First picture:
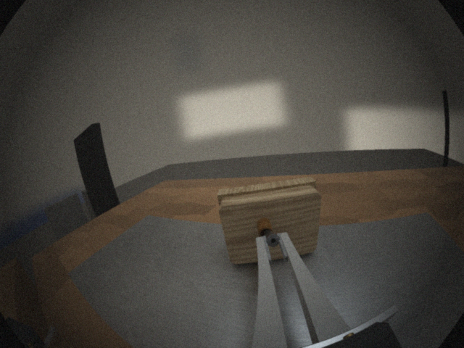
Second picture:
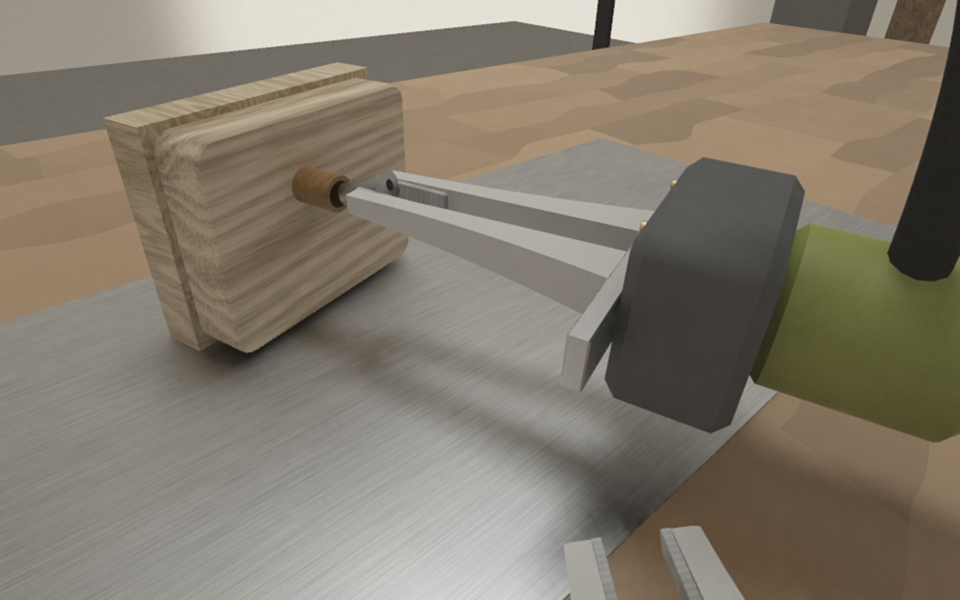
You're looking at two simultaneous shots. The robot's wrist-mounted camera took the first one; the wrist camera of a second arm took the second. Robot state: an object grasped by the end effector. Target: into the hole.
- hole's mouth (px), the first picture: x=265, y=233
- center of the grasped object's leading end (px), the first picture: x=267, y=234
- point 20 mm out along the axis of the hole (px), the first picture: x=268, y=246
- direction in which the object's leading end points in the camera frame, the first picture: [-0.02, 0.09, 1.00]
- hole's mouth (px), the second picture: x=339, y=194
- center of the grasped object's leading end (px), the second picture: x=346, y=194
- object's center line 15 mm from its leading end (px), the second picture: x=377, y=187
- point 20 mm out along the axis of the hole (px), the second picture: x=380, y=205
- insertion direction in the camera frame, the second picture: [-0.86, -0.29, 0.42]
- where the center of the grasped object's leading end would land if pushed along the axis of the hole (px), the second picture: x=342, y=193
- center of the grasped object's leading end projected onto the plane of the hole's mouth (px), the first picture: x=267, y=233
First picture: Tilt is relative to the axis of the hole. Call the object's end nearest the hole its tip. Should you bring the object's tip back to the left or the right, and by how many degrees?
The right, 10°
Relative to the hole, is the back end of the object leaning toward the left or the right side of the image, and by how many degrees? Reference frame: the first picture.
Toward the right side, 10 degrees
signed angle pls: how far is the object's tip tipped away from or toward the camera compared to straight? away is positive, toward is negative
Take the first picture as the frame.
+19°
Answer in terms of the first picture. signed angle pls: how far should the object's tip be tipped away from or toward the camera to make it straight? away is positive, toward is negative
-19°
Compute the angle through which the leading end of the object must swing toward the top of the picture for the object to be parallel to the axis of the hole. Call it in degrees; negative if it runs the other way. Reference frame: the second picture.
21
